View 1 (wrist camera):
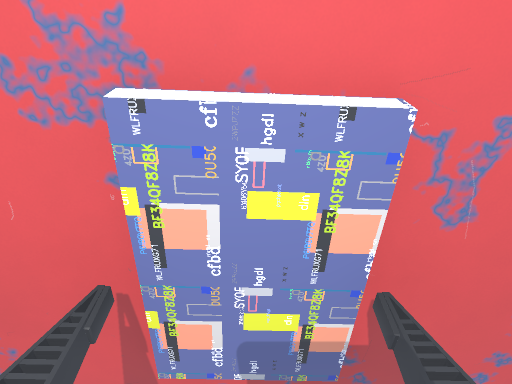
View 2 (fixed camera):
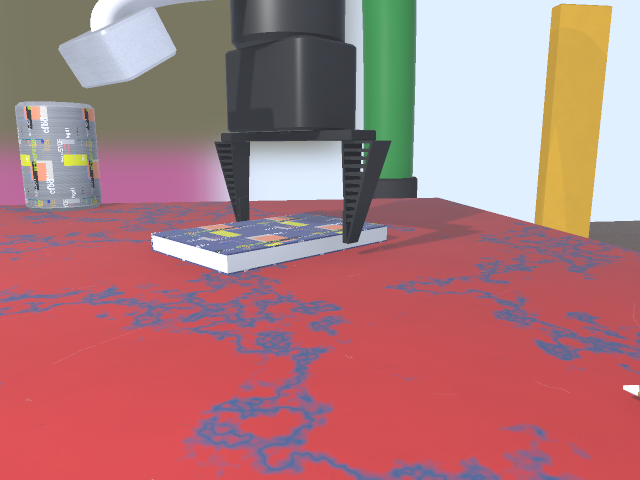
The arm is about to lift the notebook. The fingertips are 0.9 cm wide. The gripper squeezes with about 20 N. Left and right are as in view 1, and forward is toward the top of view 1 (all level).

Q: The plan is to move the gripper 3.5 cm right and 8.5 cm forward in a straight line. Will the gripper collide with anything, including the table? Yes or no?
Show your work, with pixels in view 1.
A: Path of the gripper's tip: (244, 296) to (367, 79)
Height above the table: 0.9 cm to 0.9 cm
After 3.7 cm, a finger hits the notebook at (130, 238).
Answer: Yes
